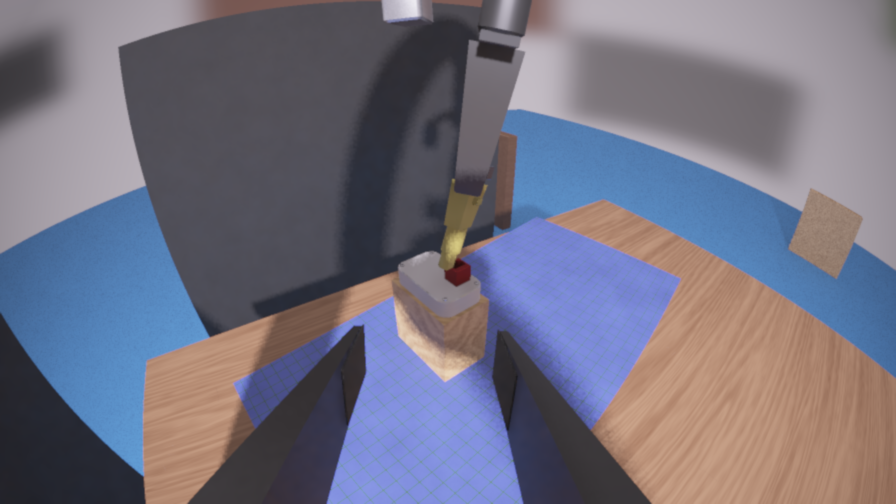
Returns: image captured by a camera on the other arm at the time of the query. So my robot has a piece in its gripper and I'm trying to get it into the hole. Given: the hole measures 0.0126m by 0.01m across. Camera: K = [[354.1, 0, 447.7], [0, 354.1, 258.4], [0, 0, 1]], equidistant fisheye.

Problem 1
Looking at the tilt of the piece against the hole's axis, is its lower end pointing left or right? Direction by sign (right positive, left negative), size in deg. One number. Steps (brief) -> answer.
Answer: Lower end at (445, 267)
50 mm back along its center line: (464, 203)
If it were straight, that would be at (445, 205)
The difference has a component of 19.2 px right
At about 1.45 px/mm, that's 19.2 / 1.45 = 13.2 mm
Its rear end leans asin(13.2 / 50) = 15° that way, so its lower end points left
Answer: -15

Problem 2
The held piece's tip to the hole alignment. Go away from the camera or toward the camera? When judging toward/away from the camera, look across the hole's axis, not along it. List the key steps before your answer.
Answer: Lower end at (445, 267), hole at (457, 264)
Gap along the axis ≈ 9.2 mm
Pushed straight in, it lands at (446, 277)
Its miss has a component of 12.6 px toward the camera
Scale that way ≈ 0.73 px/mm
Offset = 12.6 / 0.73 = 17.3 mm
Answer: away

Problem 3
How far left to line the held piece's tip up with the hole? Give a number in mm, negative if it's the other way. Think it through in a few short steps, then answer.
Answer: Lower end at (445, 267), hole at (457, 264)
Gap along the axis ≈ 9.2 mm
Pushed straight in, it lands at (446, 277)
Its miss has a component of 11.6 px left
Scale that way ≈ 1.28 px/mm
Offset = 11.6 / 1.28 = 9.1 mm
Answer: -9.1

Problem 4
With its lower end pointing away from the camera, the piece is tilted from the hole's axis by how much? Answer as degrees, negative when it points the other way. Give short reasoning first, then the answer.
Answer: If it were straight, the piece would be seen about 56° from end-on
It's seen about 69° from end-on
Its rear end leans 69 - 56 = 13° away from the camera, so its lower end points toward the camera
Answer: -13
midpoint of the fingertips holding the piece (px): (468, 186)
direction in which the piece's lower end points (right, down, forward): [-0.26, 0.90, 0.34]
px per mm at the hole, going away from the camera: 0.7
